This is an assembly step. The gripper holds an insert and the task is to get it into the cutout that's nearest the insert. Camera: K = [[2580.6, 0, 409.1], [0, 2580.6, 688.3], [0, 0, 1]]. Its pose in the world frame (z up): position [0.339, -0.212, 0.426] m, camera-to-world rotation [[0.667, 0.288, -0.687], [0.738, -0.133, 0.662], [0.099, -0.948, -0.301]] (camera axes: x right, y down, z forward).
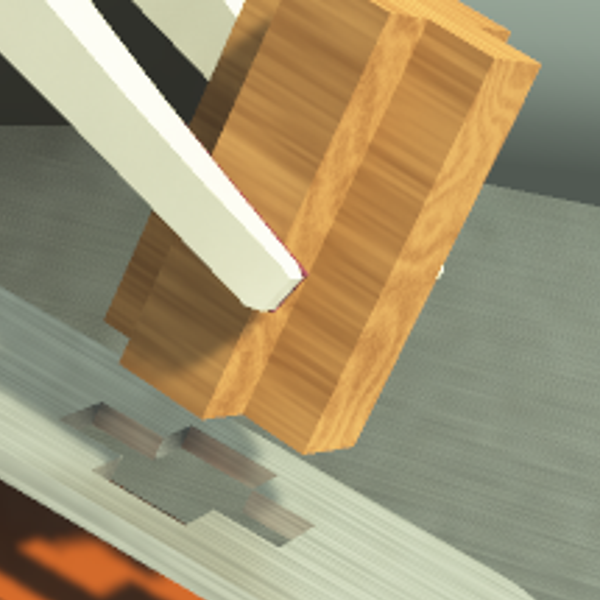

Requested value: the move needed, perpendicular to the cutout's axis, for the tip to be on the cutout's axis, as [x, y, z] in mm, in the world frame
[0.0, 0.1, 0.0]

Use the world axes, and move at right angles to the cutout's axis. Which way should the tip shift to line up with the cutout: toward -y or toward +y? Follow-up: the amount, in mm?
0.1 mm +y

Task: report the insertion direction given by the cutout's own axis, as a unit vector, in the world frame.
[-0.30, -0.18, -0.94]

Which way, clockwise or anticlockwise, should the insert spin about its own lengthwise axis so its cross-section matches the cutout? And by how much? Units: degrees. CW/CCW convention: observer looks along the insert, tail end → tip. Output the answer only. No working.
11° anticlockwise

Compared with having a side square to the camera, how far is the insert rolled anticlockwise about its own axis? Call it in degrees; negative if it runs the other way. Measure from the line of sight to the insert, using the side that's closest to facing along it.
-26

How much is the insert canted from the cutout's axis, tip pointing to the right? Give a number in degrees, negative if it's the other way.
0

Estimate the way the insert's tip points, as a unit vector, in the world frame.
[-0.30, -0.18, -0.94]

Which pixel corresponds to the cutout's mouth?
[188, 472]

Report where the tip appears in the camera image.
[229, 383]

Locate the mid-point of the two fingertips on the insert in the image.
[357, 290]

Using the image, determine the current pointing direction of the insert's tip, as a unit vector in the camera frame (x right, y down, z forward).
[-0.43, 0.82, 0.37]

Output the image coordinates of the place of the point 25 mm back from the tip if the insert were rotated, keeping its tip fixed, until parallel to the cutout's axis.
[292, 246]

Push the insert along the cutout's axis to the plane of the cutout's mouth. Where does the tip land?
[188, 472]
